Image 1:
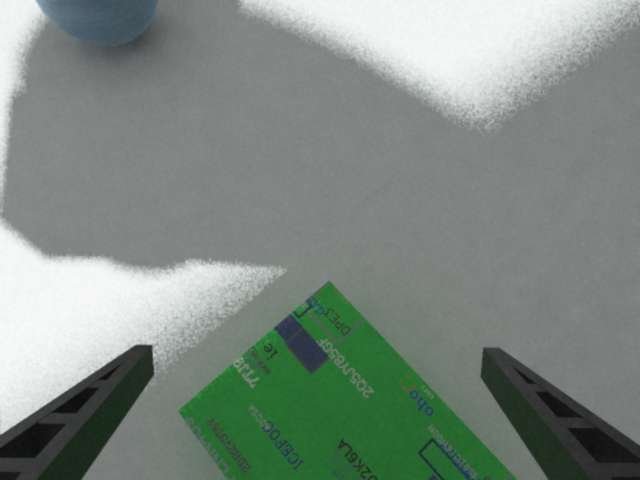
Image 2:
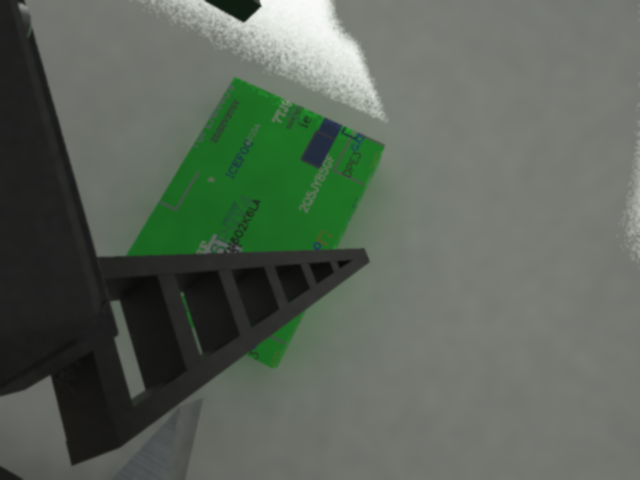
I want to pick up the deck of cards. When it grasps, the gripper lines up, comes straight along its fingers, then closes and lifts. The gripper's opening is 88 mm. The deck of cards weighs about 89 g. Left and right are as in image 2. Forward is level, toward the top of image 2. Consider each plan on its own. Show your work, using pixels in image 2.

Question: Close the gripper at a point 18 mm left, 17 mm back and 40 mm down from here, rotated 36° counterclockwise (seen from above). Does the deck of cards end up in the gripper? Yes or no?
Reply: Open fingertips: [164, 156] and [351, 275]
Their height above the table: 9 mm
Way in: clear.
The fingers overlap it by 15 mm from their tips.
Width at the pads: 66 mm
Once gripped, the pads press on it about 5° from head-on.
Weight: about 89 g
Center of mass: [255, 218]
The pads can hold that.
Answer: Yes

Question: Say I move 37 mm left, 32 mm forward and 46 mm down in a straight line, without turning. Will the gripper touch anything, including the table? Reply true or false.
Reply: Path of the gripper's tip: [299, 126] to [217, 109]
Height above the table: 48 mm to 2 mm
After 40 mm, a finger hits the deck of cards at [279, 231].
Answer: true
